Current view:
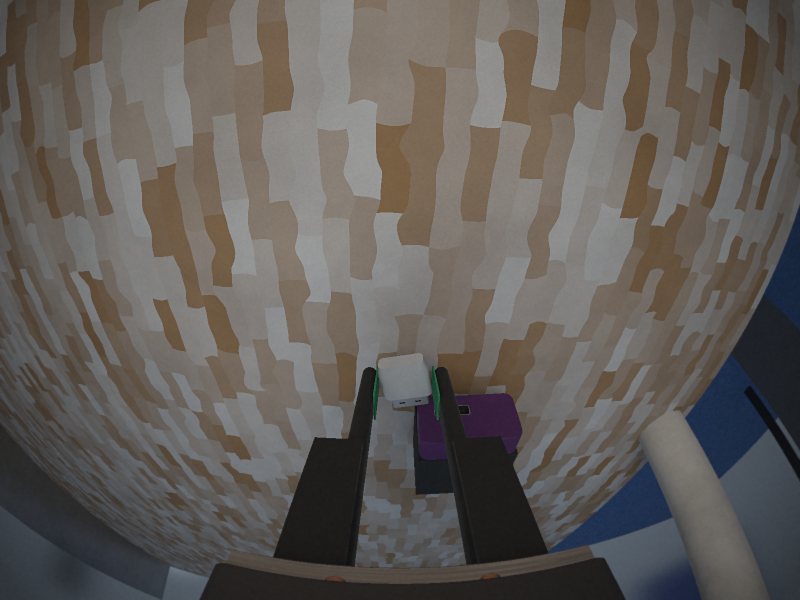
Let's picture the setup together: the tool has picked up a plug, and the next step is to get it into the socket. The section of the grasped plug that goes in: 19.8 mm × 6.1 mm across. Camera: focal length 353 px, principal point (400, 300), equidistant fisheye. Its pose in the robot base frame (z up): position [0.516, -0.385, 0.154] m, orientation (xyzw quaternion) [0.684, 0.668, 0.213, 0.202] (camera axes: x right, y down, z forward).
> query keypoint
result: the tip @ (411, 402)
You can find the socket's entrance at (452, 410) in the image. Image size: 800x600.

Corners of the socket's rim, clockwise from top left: (434, 406), (468, 405), (469, 414), (435, 415)
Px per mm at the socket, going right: 1.7
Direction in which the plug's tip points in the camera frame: [0.19, 0.83, 0.53]
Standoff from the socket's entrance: 10 mm
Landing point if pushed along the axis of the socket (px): (410, 413)
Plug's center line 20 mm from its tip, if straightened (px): (412, 377)

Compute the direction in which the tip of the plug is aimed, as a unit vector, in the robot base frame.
[0.98, 0.17, 0.03]

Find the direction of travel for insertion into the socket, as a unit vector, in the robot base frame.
[1.00, -0.02, 0.00]

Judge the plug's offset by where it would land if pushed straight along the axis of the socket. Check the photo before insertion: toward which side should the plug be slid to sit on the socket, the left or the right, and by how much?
The right, 24 mm

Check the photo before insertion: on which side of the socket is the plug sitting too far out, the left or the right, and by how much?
The left, 24 mm

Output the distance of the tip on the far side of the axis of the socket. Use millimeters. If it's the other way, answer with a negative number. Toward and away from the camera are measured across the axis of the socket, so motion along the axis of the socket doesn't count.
-5

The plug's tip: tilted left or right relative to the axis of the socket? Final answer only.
Right

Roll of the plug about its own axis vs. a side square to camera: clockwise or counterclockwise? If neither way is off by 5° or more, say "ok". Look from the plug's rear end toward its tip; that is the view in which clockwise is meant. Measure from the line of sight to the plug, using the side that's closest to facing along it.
Clockwise

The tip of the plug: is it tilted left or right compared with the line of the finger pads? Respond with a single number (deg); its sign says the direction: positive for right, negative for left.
11

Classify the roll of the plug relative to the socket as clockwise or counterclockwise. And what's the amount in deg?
1° clockwise

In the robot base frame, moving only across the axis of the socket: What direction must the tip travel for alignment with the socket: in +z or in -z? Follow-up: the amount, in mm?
1 mm -z
